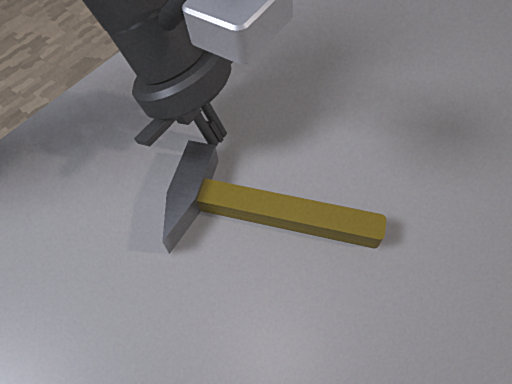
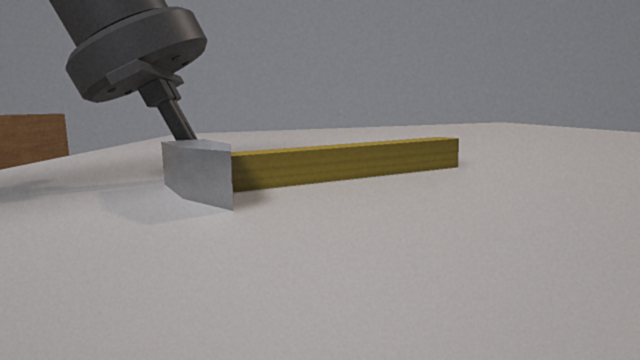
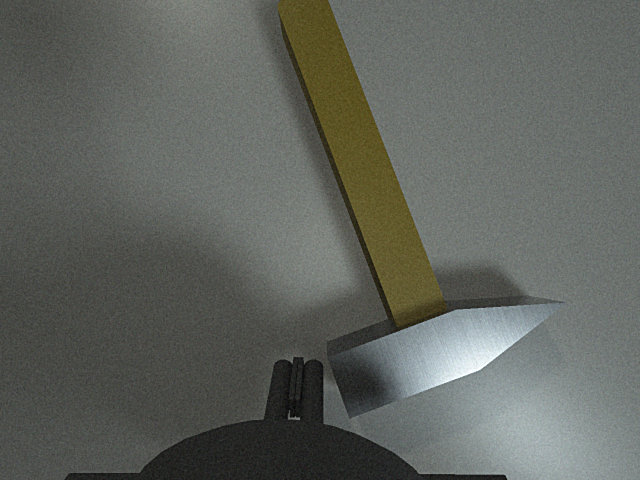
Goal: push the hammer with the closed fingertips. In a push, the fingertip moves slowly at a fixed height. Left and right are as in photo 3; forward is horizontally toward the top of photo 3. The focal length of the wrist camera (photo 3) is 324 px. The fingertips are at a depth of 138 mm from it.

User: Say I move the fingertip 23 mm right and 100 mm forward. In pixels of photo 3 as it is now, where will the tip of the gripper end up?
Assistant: (350, 135)

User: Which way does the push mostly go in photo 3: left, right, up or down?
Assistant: up

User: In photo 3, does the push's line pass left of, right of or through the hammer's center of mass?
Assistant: Left of it

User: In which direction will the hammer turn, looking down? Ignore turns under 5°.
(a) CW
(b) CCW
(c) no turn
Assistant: a
